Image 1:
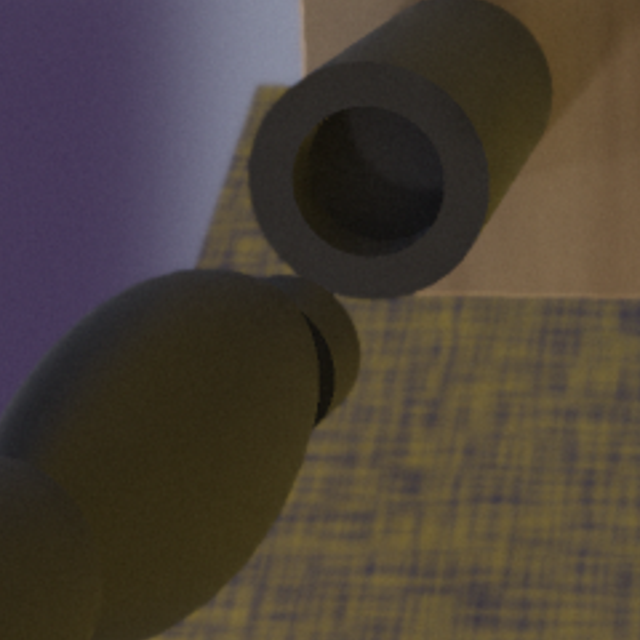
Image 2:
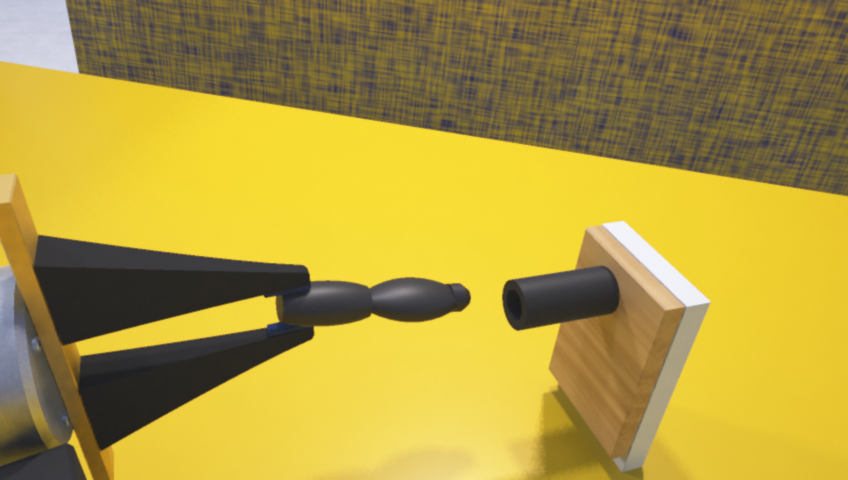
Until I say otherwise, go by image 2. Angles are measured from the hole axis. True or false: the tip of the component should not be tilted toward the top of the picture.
False
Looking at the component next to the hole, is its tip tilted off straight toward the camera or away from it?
Its tip is tilted off away from the camera.
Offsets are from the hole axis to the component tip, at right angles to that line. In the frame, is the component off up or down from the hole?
up
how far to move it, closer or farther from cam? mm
closer, 5.2 mm
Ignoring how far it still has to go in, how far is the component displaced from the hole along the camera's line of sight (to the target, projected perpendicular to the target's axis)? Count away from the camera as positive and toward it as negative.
+5.2 mm
